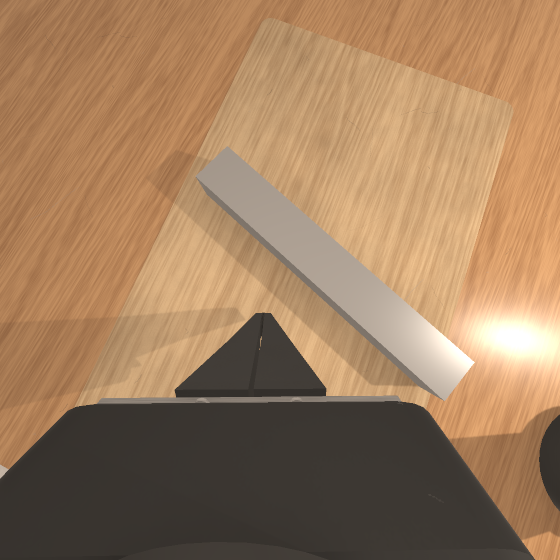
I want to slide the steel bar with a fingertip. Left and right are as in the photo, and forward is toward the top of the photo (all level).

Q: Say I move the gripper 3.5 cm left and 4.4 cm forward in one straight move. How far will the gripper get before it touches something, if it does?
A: All the way

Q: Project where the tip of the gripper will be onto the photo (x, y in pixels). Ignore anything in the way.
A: (218, 259)
